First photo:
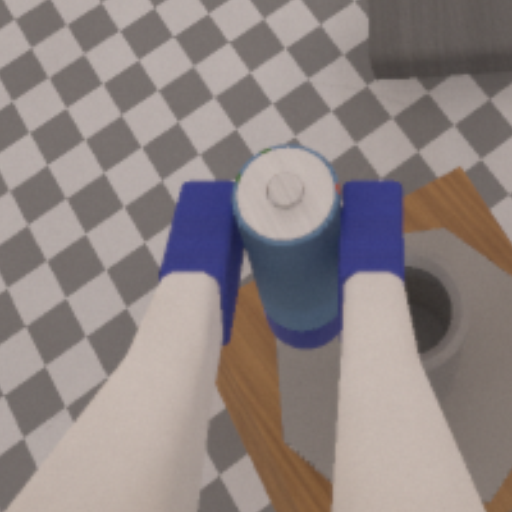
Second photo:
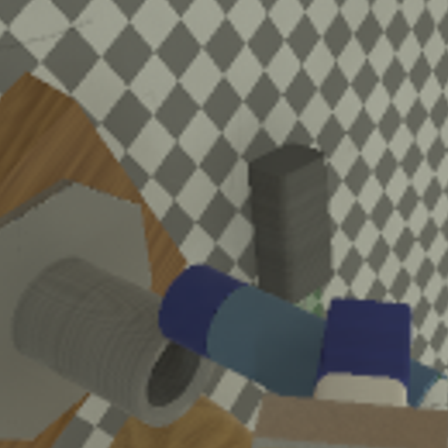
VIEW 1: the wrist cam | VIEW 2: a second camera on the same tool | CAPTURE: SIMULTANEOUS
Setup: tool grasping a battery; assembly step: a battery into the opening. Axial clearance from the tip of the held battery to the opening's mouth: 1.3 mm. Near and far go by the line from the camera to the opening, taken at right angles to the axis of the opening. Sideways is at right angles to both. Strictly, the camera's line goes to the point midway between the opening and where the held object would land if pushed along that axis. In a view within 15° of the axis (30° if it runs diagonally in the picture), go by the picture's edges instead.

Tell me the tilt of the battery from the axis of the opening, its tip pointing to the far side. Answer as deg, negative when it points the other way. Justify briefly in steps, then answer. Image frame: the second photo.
Tip at (185, 300)
20 mm back along its center line: (276, 344)
If it were straight, that would be at (276, 343)
The difference has a component of 0.2 px to the near side
At about 2.71 px/mm, that's 0.2 / 2.71 = 0.1 mm
Its rear end leans asin(0.1 / 20) = 0° that way
So: 0

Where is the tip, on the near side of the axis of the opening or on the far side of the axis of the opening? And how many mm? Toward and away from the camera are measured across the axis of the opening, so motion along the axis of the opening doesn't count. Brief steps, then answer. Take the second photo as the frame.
The second photo: tip at (185, 300), opening at (181, 372)
The first photo: tip at (307, 306), opening at (407, 307)
Let g be the gap along the axis, d the offset away from the second photo's camera, and s the offset downward in the second photo
s ≈ -11.5 mm
In the second photo it looks -5.5 mm out along the axis: 0.86 g + 0.52 d + 0.02 s = -5.5
In the first photo it looks -16.9 mm across the axis (right is positive): 0.68 d + 0.73 s = -16.9
Solving: g = 1.4 mm, d = -12.5 mm
So: 12.5 mm to the near side

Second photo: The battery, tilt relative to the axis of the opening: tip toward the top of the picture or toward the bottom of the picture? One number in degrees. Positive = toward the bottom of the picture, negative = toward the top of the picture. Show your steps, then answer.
Tip at (185, 300)
20 mm back along its center line: (276, 344)
If it were straight, that would be at (276, 343)
The difference has a component of 0.3 px toward the bottom of the picture
At about 6.1 px/mm, that's 0.3 / 6.1 = 0.0 mm
Its rear end leans asin(0.0 / 20) = 0° that way
So: 0

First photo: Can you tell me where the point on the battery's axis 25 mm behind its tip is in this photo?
(298, 256)

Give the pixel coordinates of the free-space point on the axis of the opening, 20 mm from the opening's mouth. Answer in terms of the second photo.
(267, 416)

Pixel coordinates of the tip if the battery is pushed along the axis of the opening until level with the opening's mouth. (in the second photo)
(179, 297)

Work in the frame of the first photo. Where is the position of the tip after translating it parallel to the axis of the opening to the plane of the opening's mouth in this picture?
(308, 309)
